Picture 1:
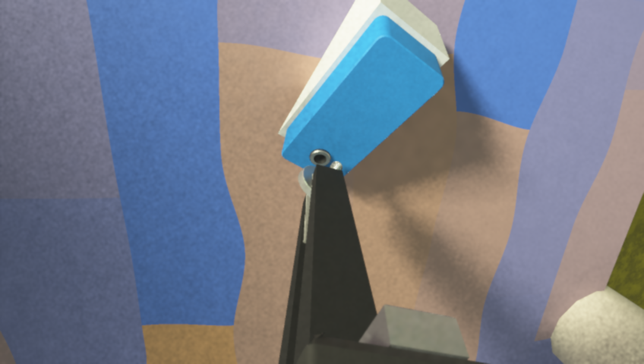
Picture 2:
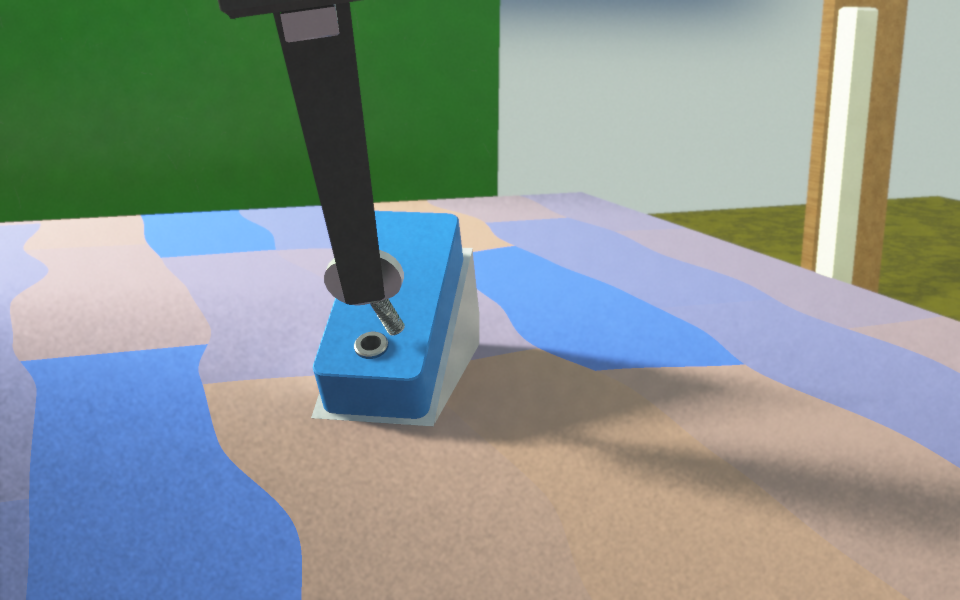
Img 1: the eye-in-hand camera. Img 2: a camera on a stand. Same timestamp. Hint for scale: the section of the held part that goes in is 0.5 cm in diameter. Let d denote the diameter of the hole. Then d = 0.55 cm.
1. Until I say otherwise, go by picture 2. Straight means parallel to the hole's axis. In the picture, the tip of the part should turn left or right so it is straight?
left
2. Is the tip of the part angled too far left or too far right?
Too far right
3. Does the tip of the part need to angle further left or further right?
Further left
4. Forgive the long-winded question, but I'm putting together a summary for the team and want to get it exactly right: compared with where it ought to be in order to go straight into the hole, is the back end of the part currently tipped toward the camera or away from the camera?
Away
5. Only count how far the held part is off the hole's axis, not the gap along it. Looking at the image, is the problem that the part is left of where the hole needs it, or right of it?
It's right of it.
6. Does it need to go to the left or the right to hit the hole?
left
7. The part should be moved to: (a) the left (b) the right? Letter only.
a
